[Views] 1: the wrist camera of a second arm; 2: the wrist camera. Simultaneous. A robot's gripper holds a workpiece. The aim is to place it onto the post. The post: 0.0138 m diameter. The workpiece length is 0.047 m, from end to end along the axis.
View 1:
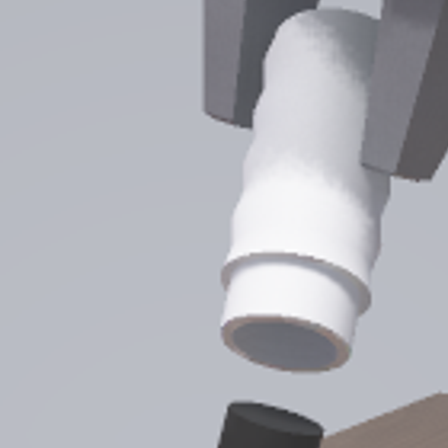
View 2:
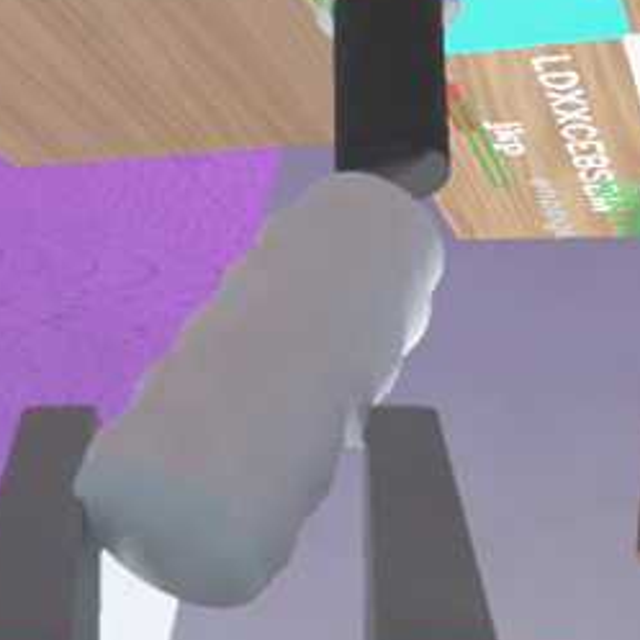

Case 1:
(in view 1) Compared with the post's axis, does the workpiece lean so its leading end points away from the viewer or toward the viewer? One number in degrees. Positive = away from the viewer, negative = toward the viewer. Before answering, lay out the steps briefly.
If it were straight, the workpiece would be seen about 80° from end-on
It's seen about 114° from end-on
Its back end leans 114 - 80 = 34° away from the viewer, so its leading end points toward the viewer
Answer: -34
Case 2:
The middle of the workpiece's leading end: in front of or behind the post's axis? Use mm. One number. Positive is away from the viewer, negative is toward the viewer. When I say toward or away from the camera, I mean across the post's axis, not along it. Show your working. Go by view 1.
View 1: leading end at (284, 345), post at (276, 417)
View 2: leading end at (369, 241), post at (392, 174)
Let g be the gap along the axis, d the offset away from view 1's camera, and s the offset to the right in view 1
s ≈ -1.5 mm
In view 1 it looks 9.9 mm out along the axis: 0.98 g + 0.22 d = 9.9
In view 2 it looks 7.3 mm out along the axis: 0.85 g - 0.42 d - 0.31 s = 7.3
Solving: g = 9.5 mm, d = 2.9 mm
Answer: 2.9
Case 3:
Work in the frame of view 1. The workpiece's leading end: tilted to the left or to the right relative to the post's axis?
right
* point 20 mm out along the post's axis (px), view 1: (314, 276)
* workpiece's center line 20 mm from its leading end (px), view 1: (309, 217)
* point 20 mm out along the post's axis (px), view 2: (397, 329)
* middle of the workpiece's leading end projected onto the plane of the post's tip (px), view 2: (367, 169)
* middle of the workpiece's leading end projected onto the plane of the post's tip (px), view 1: (267, 410)
